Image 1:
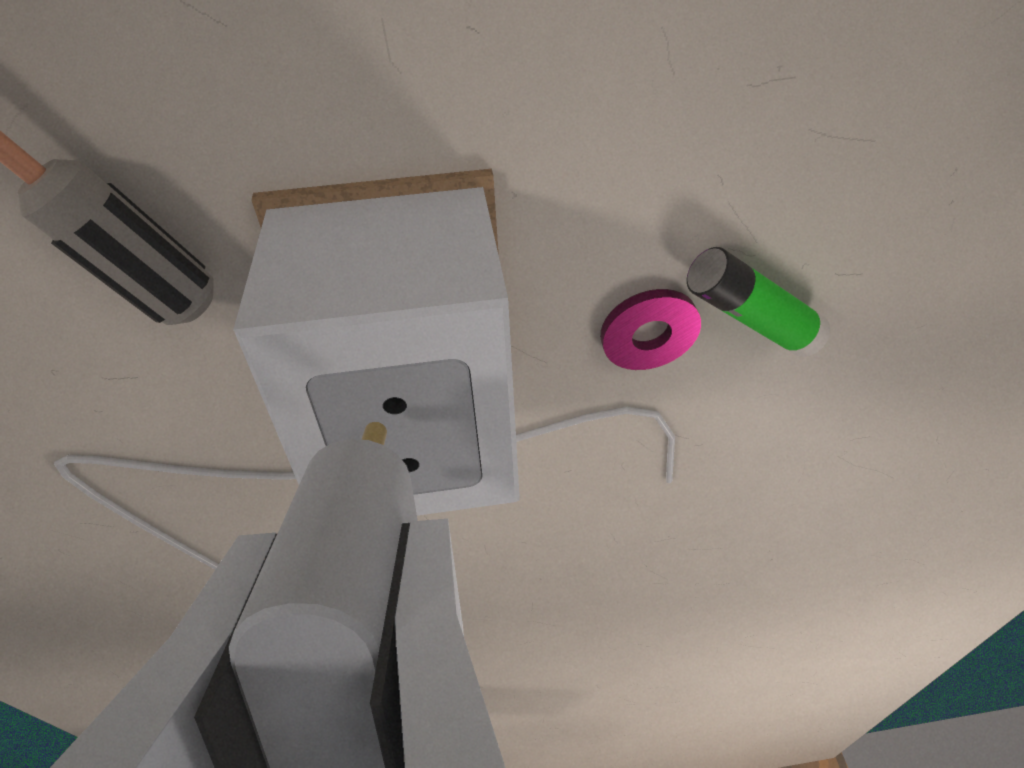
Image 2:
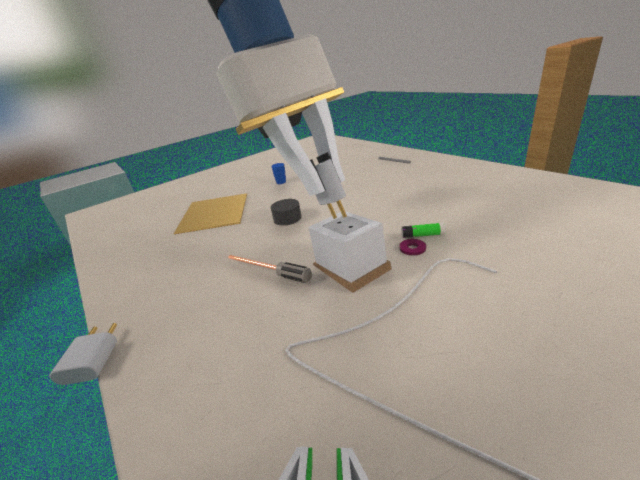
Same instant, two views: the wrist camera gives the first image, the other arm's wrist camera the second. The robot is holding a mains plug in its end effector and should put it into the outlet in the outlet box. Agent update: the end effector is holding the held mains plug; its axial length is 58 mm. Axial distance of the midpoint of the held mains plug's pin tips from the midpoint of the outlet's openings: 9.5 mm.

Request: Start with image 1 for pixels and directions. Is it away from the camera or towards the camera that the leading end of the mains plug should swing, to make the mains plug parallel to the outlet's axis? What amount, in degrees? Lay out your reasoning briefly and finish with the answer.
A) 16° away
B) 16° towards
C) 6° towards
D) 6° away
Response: If it were straight, the mains plug would be seen about 50° from end-on
It's seen about 34° from end-on
Its rear end leans 50 - 34 = 16° towards the camera, so its leading end points away from the camera
Answer: B
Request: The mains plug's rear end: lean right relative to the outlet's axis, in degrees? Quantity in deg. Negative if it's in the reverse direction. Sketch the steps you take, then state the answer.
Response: Leading end at x=383, y=470
50 mm back along its center line: x=333, y=670
If it were straight, that would be at x=381, y=727
The difference has a component of 44.8 px left
At about 7.19 px/mm, that's 44.8 / 7.19 = 6.2 mm
Its rear end leans asin(6.2 / 50) = 7° that way, so its leading end points right
Answer: -7
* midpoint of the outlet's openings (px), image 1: x=401, y=436
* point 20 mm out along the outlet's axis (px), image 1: x=403, y=512
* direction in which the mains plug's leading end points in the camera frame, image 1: [-0.04, -0.43, 0.90]
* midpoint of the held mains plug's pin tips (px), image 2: x=340, y=217
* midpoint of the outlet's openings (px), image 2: x=344, y=224
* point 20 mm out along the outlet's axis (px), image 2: x=341, y=207
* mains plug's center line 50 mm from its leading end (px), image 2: x=320, y=172
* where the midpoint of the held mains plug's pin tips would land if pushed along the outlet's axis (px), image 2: x=341, y=225
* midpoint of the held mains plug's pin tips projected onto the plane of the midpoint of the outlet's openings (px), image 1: x=383, y=436
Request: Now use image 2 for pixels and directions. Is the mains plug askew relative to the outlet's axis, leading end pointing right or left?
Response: right
